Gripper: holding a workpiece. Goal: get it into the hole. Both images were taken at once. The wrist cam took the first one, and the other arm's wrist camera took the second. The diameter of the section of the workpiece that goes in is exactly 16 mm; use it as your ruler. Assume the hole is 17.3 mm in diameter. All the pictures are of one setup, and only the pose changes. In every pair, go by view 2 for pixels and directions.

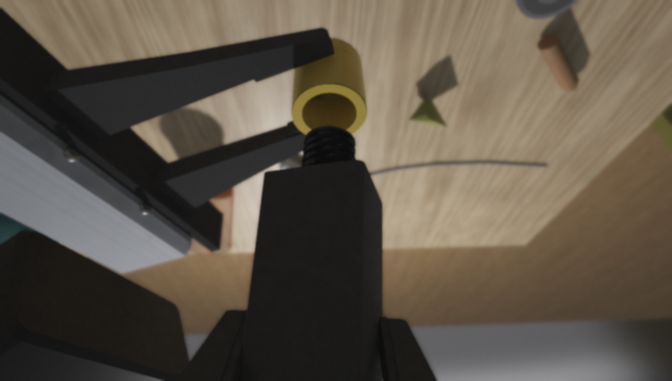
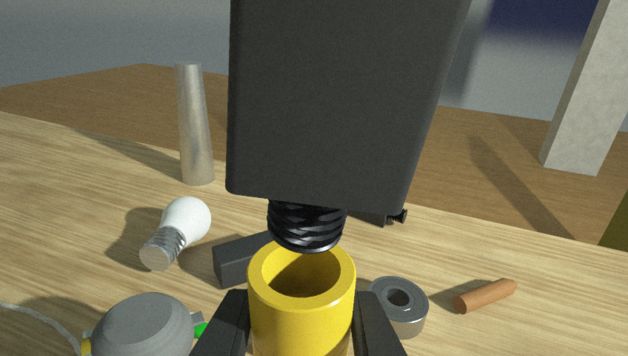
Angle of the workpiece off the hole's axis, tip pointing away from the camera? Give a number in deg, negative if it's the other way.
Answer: 7
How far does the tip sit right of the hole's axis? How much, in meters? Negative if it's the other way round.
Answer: 0.0006
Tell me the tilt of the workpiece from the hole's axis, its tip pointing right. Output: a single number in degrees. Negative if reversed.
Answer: -7
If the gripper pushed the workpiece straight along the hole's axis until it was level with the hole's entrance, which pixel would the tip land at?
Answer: [304, 268]
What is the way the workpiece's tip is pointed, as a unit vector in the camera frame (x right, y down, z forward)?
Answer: [-0.14, 0.82, 0.55]

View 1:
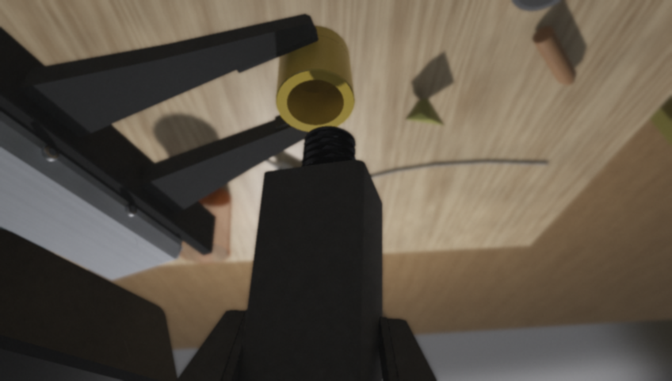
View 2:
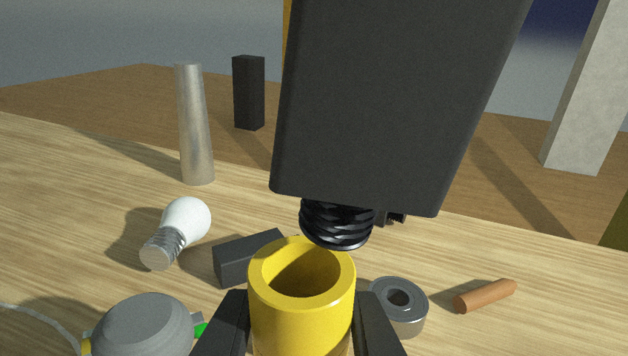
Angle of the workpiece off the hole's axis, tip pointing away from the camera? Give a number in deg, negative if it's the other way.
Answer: 8
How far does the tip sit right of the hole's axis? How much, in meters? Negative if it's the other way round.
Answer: 0.0067
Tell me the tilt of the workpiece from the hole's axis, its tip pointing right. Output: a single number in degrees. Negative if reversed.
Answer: -8
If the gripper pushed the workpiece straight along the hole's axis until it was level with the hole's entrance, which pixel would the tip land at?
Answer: [331, 262]
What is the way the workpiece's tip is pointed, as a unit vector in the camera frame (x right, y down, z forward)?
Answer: [-0.15, 0.81, 0.57]

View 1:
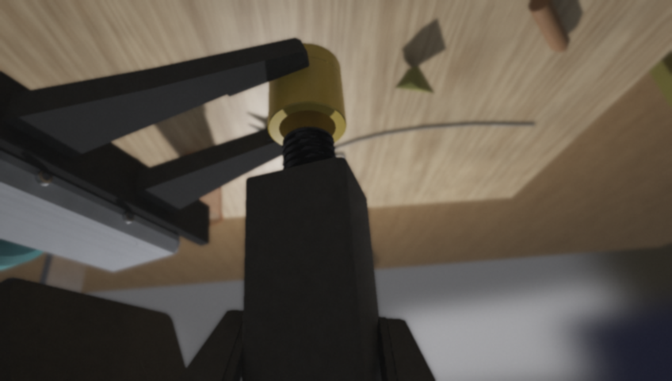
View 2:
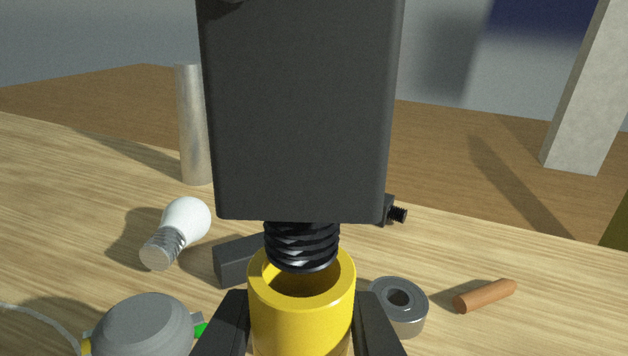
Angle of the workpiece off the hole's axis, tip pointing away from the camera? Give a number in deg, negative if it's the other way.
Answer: 0
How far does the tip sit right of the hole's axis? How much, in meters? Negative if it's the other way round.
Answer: 0.0000
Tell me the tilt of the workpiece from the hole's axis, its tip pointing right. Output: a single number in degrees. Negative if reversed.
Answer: 0
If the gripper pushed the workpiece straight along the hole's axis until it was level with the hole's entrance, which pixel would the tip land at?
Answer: [301, 267]
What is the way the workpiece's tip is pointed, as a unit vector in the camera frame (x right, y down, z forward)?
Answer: [-0.02, 0.89, 0.45]

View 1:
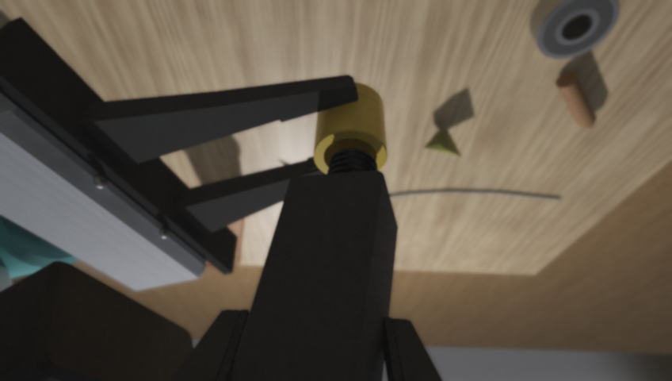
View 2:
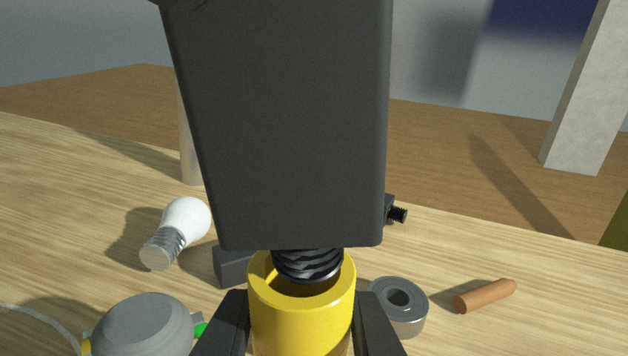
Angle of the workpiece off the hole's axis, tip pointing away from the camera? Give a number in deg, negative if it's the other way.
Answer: 7
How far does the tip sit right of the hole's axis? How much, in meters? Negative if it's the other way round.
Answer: 0.0015
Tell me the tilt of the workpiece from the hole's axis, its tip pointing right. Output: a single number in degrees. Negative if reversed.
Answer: 5
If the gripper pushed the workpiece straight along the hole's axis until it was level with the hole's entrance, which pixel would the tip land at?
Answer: [308, 264]
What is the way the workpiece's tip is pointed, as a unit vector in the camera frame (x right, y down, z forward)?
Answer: [0.06, 0.83, 0.56]

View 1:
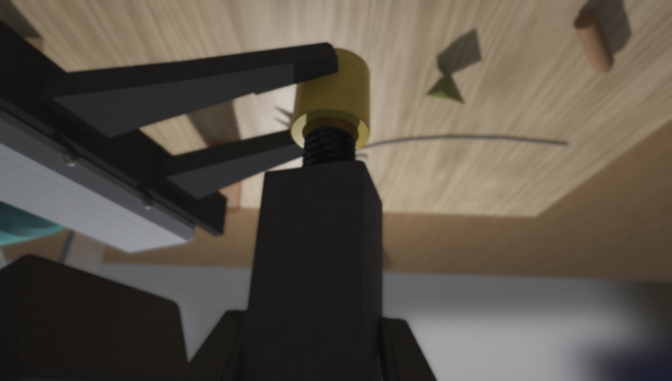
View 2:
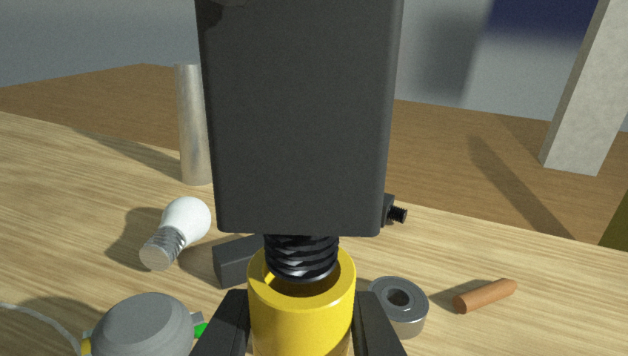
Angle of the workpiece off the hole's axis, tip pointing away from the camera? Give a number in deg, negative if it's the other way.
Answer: 0
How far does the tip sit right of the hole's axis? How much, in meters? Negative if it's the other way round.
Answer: 0.0000
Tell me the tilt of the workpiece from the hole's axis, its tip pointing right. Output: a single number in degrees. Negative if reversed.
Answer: 0
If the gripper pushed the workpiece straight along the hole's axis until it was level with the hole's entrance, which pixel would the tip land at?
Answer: [301, 267]
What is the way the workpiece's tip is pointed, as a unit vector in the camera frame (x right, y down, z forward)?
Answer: [-0.02, 0.89, 0.46]

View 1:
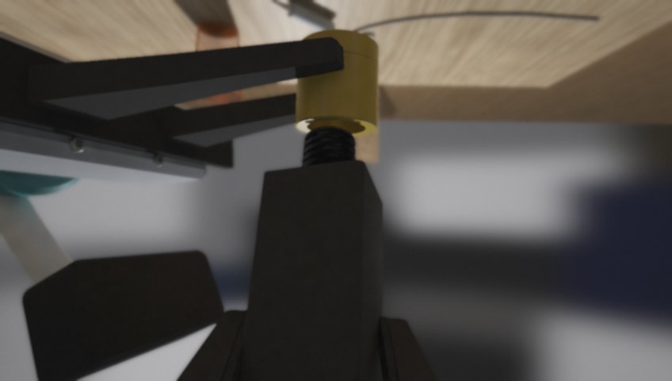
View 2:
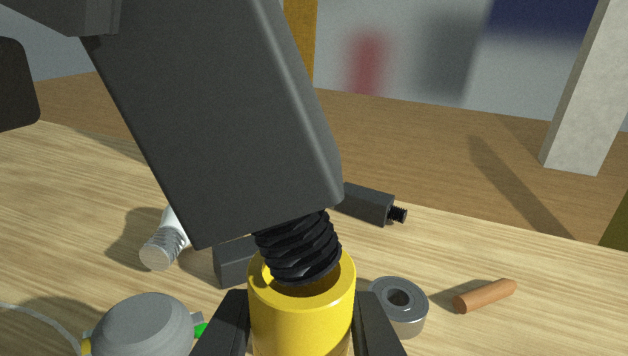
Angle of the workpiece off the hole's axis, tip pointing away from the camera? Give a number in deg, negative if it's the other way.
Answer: -8
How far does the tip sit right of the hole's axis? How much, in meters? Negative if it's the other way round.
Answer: 0.0014
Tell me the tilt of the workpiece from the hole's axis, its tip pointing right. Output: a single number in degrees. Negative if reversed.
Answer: 22
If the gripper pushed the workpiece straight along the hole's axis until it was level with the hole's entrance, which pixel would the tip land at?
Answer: [308, 275]
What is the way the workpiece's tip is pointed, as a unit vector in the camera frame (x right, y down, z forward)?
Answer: [0.37, 0.88, 0.31]
